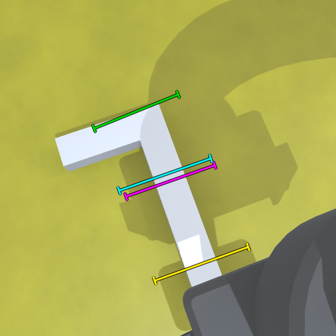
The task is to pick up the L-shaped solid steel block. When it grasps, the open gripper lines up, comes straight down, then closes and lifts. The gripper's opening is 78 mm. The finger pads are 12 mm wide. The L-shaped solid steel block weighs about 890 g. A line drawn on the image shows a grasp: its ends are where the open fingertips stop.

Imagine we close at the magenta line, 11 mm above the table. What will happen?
It's held firmly, and lifts cleanly.
